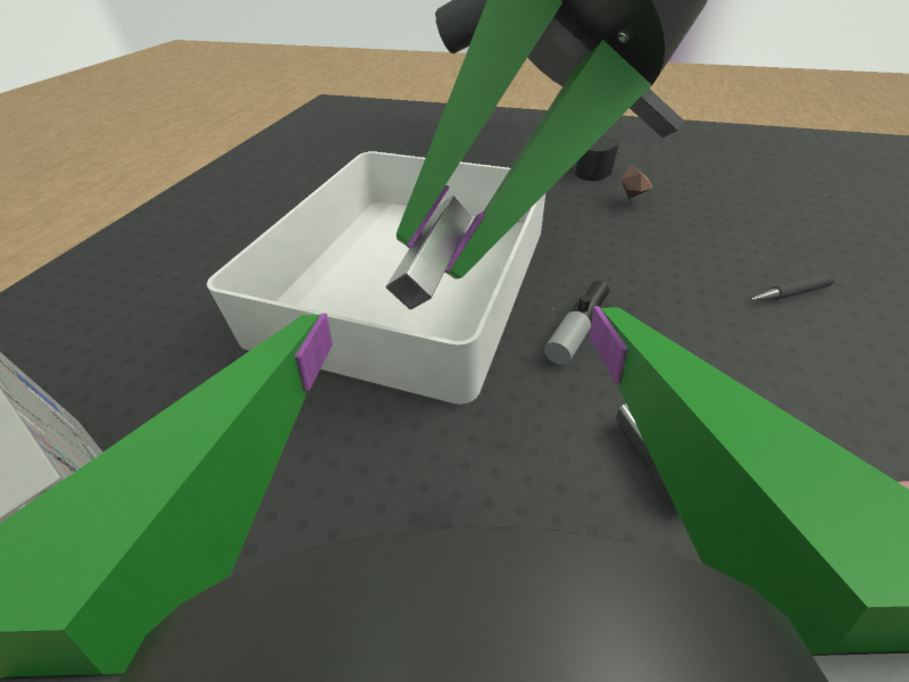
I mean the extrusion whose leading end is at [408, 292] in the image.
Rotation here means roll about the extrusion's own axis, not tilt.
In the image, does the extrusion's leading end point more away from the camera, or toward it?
Toward
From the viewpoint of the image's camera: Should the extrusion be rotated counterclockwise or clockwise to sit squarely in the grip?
Counterclockwise
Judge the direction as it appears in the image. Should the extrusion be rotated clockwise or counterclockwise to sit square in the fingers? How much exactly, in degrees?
15° counterclockwise
